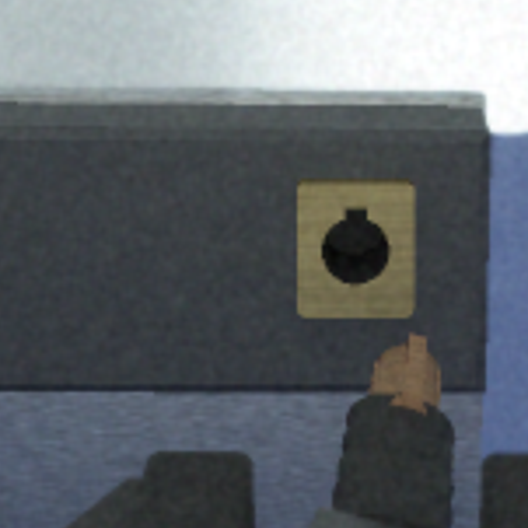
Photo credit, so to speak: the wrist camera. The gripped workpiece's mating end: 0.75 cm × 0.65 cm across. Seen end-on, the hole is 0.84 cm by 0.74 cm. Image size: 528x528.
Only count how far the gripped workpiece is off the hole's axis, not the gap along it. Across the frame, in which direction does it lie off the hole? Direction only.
right
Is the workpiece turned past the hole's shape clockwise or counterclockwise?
clockwise
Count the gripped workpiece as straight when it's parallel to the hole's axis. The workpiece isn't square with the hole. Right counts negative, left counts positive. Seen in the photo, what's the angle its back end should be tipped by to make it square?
-3°
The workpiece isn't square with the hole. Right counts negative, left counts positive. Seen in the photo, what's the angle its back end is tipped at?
3°
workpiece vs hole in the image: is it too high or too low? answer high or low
low
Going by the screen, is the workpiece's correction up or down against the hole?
The correction is up on the screen.
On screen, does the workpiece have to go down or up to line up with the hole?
Up
